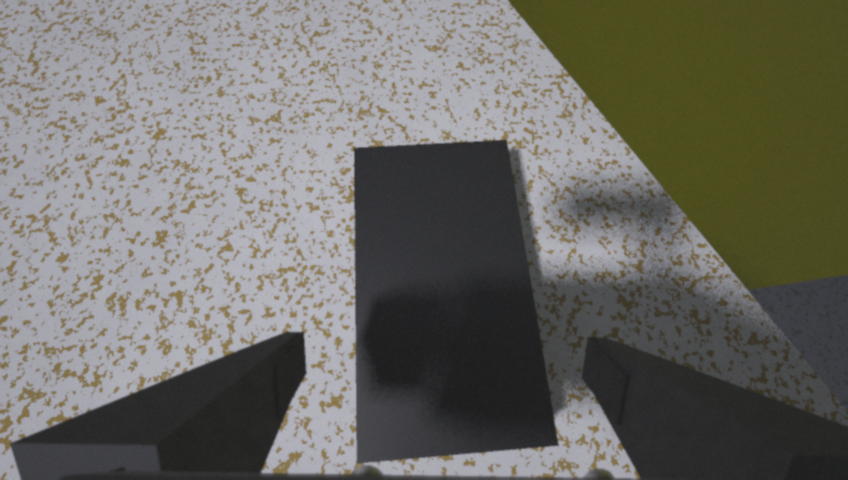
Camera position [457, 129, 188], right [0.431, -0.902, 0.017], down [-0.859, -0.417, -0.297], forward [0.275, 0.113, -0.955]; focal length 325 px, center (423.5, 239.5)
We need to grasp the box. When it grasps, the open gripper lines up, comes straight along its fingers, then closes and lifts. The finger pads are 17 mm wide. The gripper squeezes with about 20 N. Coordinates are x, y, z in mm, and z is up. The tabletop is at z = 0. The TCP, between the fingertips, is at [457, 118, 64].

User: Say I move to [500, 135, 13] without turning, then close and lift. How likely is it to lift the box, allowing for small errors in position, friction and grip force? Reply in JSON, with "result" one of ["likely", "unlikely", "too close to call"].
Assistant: {"result": "likely"}

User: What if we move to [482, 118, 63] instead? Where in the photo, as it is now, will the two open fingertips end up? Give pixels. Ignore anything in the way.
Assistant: [341, 289] and [601, 295]

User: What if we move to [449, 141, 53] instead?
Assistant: [253, 342] and [508, 347]
